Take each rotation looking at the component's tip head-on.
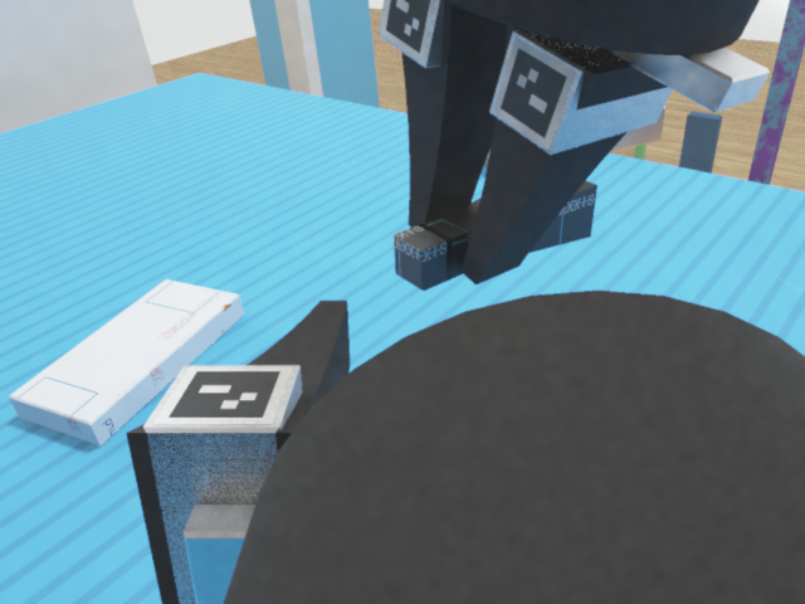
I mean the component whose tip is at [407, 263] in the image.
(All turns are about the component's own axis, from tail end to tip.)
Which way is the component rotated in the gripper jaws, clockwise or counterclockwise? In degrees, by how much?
Counterclockwise, 16°
